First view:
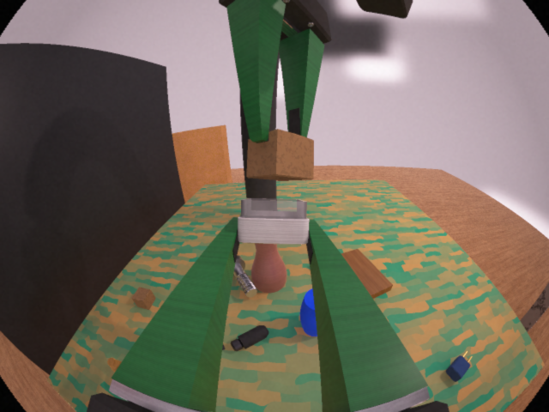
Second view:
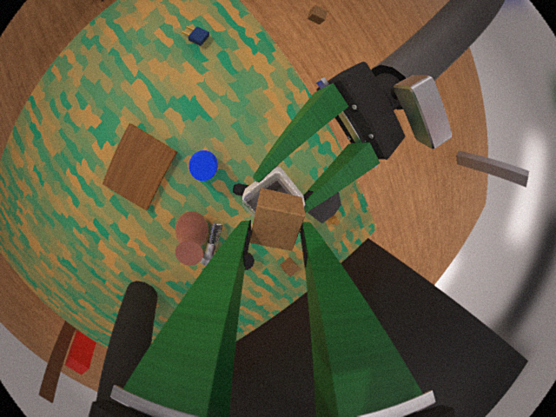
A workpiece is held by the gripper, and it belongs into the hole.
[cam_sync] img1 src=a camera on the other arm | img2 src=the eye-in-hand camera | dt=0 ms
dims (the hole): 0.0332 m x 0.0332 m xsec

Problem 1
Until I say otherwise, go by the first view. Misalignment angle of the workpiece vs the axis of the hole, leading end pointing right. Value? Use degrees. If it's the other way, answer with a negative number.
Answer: -0.5
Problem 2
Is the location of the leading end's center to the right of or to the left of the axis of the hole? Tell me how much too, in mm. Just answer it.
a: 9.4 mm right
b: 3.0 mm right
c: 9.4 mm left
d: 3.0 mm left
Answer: b
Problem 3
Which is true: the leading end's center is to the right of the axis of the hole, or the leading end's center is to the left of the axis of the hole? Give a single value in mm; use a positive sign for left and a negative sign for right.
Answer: -3.0
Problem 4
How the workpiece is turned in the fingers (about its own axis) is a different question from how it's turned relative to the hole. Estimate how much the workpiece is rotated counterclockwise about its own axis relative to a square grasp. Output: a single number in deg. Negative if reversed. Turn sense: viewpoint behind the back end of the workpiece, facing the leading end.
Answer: -12.4
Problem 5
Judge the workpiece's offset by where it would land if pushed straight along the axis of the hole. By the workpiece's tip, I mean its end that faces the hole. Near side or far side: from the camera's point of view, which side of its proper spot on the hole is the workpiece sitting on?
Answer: Near side
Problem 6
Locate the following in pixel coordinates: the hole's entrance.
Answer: (274, 199)
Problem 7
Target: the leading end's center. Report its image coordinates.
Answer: (279, 178)
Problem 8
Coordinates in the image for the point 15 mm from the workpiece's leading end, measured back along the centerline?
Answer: (280, 154)
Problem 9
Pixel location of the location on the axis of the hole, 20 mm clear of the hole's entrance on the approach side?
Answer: (274, 168)
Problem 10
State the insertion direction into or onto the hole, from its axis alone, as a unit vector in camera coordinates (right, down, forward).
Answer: [-0.03, 1.00, 0.07]
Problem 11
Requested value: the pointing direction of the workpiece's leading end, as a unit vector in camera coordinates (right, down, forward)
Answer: [-0.03, 1.00, 0.07]
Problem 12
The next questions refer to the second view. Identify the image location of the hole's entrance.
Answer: (273, 207)
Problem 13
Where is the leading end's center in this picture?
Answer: (276, 209)
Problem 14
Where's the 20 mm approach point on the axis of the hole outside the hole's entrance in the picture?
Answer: (272, 221)
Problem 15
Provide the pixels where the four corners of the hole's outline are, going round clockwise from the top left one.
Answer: (244, 204), (277, 180), (302, 210), (270, 231)
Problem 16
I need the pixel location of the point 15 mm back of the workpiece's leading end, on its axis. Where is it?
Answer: (276, 221)
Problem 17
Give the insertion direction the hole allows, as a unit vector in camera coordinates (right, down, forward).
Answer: [0.01, -0.51, 0.86]
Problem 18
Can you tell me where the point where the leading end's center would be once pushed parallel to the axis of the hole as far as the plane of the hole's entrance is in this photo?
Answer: (276, 201)
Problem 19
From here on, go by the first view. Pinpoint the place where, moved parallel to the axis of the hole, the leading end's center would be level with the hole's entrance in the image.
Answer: (278, 200)
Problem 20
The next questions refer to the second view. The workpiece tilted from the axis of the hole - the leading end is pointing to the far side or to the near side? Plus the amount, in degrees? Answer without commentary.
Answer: far side, 0.4°
